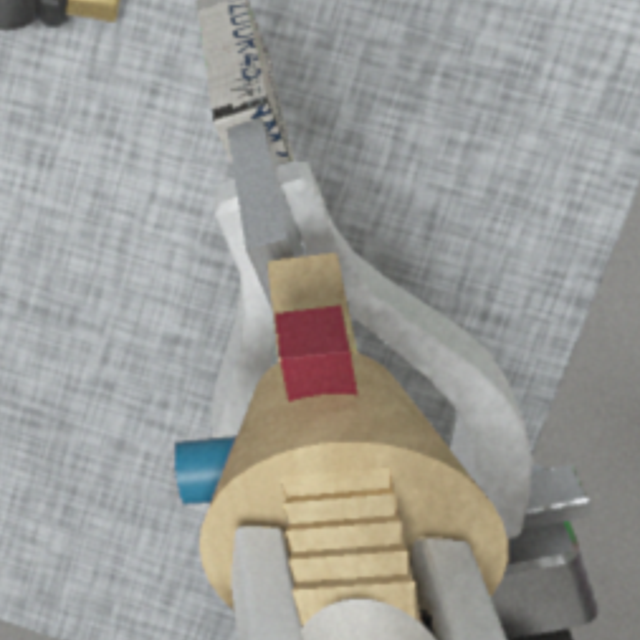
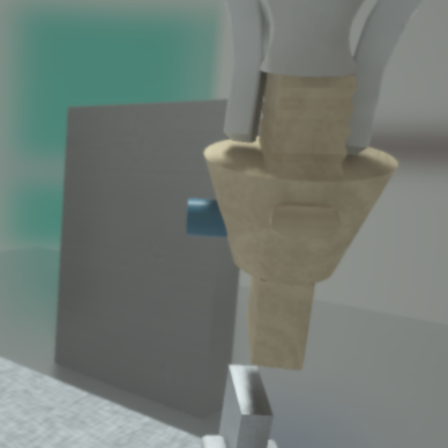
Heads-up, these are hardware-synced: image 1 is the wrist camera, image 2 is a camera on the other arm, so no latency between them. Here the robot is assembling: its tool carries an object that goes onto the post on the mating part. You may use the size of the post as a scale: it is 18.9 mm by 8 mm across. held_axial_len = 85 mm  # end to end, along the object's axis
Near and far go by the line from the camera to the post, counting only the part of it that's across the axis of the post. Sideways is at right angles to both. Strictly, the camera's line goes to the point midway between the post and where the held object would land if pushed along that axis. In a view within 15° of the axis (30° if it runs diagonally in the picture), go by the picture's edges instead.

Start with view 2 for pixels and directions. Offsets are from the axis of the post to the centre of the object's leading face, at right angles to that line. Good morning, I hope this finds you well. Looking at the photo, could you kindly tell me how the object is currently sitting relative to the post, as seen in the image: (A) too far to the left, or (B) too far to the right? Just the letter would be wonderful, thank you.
B
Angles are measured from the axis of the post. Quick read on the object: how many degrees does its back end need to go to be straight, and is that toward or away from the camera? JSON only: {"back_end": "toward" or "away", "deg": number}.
{"back_end": "toward", "deg": 3}
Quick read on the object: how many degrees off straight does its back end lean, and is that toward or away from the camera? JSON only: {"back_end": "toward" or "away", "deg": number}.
{"back_end": "away", "deg": 3}
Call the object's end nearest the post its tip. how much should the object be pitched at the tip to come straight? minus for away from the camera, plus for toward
-3°
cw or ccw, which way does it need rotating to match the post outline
ccw
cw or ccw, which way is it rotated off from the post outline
cw
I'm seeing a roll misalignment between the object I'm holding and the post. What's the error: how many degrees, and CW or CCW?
9° CW
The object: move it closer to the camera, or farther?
Closer
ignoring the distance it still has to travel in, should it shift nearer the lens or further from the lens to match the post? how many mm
nearer the lens, 5.3 mm
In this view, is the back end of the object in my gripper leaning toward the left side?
Yes
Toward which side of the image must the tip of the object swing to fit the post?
Left
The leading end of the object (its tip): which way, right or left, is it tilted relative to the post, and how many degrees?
Right, 3°
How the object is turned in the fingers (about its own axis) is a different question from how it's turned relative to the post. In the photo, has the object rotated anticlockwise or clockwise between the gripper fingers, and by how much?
It has rotated 15° anticlockwise between the fingers.
